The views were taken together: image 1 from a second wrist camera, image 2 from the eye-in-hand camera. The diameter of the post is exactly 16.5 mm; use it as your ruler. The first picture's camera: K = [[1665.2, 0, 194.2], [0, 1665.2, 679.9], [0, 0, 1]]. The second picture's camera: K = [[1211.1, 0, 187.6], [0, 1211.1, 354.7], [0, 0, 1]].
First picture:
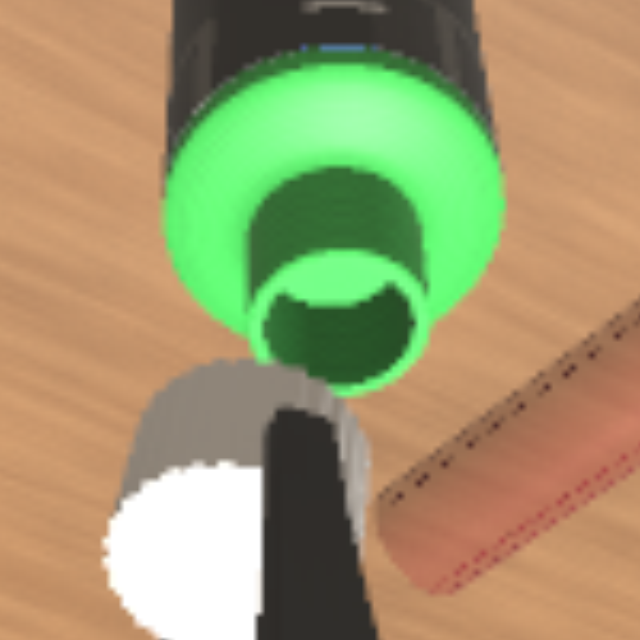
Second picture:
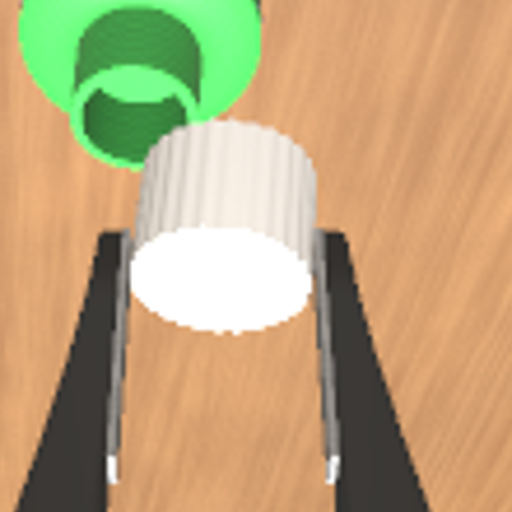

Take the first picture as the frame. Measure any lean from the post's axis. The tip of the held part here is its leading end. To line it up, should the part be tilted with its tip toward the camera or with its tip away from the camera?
Tilt it 7° with its tip toward the camera.
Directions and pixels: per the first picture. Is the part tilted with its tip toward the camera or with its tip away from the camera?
It's tilted 7° with its tip away from the camera.
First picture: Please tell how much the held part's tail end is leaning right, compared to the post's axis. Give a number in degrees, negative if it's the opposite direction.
-6
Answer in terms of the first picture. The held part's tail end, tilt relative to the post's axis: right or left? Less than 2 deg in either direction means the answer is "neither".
Left
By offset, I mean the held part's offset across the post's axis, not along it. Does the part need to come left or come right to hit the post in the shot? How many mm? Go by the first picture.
Right, 8 mm
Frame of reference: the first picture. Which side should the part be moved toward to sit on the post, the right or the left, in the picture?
right
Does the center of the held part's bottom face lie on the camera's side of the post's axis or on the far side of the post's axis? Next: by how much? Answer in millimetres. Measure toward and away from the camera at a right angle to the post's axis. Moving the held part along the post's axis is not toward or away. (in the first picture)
Far side, 9 mm
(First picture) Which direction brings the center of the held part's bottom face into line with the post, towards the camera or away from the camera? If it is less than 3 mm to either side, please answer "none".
Towards
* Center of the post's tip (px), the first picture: (338, 328)
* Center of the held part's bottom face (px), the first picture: (251, 458)
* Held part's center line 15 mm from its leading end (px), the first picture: (232, 562)
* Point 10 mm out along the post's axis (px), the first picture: (343, 403)
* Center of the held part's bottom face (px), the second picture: (229, 178)
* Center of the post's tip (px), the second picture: (134, 121)
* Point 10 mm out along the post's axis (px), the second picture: (130, 175)
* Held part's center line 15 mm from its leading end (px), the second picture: (220, 277)
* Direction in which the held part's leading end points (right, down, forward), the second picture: [0.09, -0.85, 0.51]
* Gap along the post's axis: 6 mm
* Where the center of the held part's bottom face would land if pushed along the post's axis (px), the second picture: (229, 144)
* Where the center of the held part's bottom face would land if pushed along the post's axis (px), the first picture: (250, 411)
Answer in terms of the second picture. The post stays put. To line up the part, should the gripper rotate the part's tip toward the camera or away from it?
Rotate the tip 9° away from the camera.
